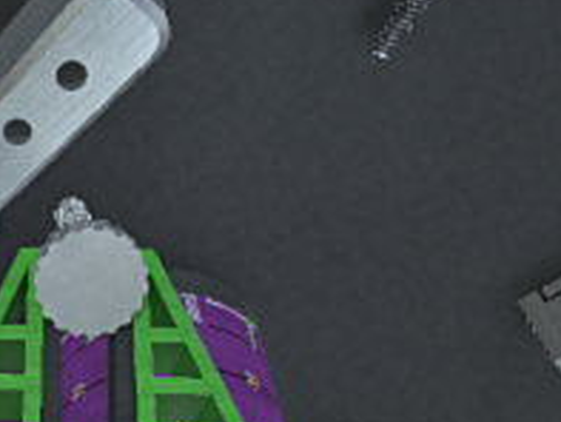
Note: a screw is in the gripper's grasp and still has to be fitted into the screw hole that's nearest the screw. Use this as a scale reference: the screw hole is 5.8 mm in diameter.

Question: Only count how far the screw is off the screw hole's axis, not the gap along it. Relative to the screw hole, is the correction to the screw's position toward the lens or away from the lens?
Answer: Toward the lens
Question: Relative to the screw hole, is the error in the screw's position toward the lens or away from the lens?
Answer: Away from the lens
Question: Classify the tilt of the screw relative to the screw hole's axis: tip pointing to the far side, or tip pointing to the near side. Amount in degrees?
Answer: 25.7° to the far side
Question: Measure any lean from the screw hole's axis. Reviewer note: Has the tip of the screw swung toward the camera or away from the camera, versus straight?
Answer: The tip has swung 25.7° away from the camera.
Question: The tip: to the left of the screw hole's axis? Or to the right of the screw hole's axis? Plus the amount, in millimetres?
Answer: 1 mm left
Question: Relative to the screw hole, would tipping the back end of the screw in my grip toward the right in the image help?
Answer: No
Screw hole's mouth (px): (71, 75)
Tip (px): (71, 213)
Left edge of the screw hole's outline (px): (55, 77)
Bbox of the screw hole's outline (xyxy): [55, 60, 87, 91]
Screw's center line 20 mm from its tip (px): (80, 244)
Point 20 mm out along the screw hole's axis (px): (73, 135)
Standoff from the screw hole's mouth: 35 mm
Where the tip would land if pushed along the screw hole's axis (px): (68, 99)
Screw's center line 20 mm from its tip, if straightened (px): (74, 304)
